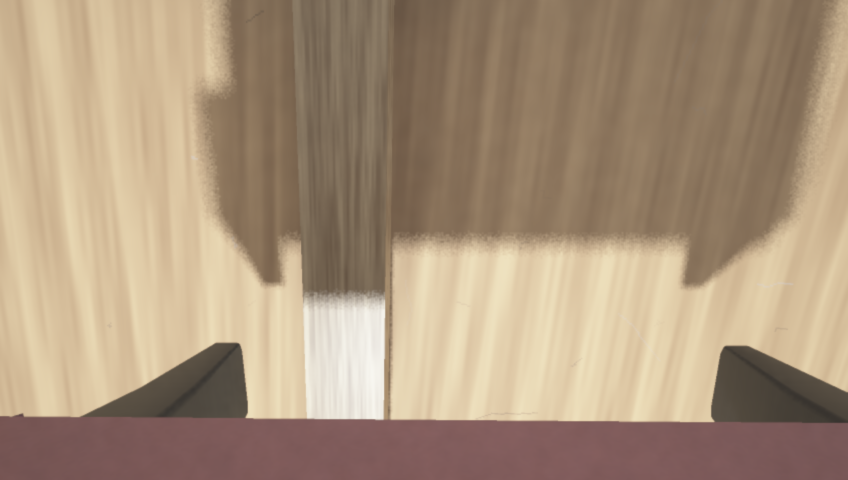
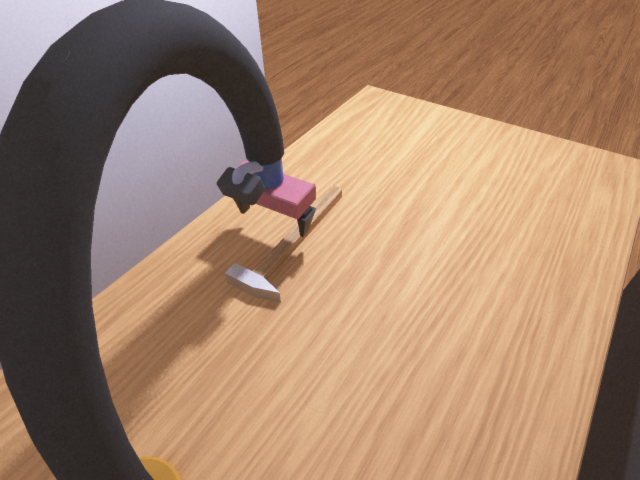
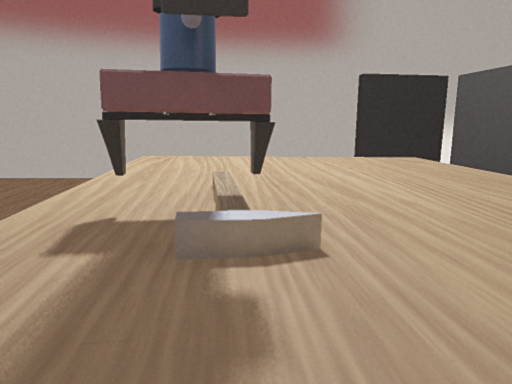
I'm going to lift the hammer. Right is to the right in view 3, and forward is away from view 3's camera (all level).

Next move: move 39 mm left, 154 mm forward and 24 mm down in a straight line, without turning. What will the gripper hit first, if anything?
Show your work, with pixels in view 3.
Path of the gripper's tip: [190, 173] to [179, 176]
Height above the table: 32 mm to 8 mm
After 107 mm, a finger hits the hammer at [229, 176].
Answer: The hammer
